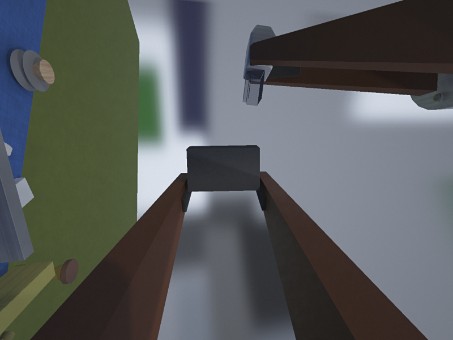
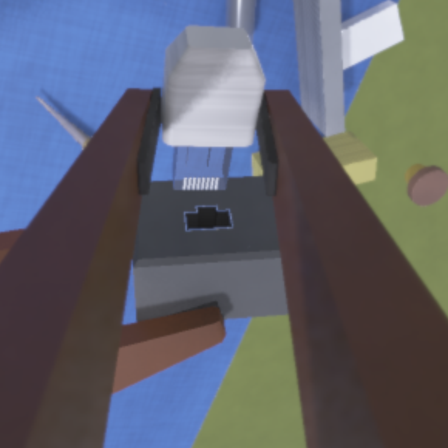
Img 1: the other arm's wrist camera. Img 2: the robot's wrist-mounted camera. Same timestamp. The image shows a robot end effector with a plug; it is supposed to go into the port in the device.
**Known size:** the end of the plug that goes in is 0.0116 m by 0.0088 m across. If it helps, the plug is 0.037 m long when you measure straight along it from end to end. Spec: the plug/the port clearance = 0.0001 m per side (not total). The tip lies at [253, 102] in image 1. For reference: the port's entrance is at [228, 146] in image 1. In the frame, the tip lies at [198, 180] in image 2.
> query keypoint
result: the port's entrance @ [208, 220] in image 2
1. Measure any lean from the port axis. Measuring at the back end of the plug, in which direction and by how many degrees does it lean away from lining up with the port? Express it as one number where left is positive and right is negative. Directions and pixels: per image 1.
-7°
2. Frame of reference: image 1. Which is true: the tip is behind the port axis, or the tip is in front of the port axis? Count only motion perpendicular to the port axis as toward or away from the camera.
in front
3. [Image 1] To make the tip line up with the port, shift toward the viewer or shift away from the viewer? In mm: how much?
away, 2.7 mm
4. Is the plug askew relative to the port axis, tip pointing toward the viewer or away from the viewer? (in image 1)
toward
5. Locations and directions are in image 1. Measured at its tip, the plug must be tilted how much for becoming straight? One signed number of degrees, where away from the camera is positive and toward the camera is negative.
+6°
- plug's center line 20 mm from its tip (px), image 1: [257, 64]
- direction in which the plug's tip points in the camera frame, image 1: [-0.12, 0.99, 0.01]
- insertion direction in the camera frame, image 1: [0.02, 1.00, 0.10]
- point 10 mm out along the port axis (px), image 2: [208, 189]
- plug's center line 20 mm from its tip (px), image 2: [208, 108]
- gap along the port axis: 23.2 mm
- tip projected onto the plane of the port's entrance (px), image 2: [197, 257]
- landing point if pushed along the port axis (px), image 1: [253, 145]
